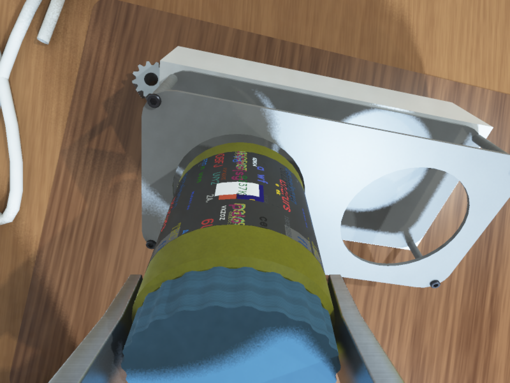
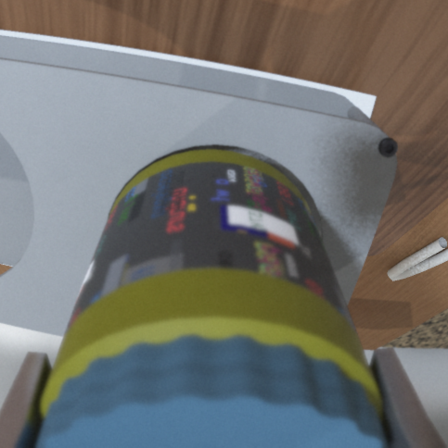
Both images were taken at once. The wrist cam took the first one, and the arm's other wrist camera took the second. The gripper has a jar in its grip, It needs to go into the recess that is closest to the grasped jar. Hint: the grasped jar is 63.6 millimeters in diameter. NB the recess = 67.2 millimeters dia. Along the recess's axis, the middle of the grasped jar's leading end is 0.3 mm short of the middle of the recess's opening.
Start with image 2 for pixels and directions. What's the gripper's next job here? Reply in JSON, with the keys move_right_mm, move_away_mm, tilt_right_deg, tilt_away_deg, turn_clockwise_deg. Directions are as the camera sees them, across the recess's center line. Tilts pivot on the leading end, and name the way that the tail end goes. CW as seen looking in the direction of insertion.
{"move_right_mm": 1.0, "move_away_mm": 1.2, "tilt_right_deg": 0, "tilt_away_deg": 0, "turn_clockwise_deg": 0}
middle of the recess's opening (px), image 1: [239, 195]
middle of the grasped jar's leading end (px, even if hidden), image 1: [241, 198]
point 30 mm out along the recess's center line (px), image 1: [236, 234]
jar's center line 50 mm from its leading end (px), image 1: [237, 272]
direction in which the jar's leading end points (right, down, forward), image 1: [-0.01, -0.55, 0.84]
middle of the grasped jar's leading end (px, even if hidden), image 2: [210, 245]
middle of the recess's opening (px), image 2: [214, 248]
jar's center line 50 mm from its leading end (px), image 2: [211, 361]
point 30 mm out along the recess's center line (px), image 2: [215, 309]
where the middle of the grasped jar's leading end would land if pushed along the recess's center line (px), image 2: [210, 245]
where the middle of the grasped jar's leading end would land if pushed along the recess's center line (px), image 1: [241, 197]
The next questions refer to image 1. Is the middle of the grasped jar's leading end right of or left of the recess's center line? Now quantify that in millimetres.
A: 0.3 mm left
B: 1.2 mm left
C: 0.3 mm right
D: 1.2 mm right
D
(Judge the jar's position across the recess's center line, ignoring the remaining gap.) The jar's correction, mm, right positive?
-1.2 mm
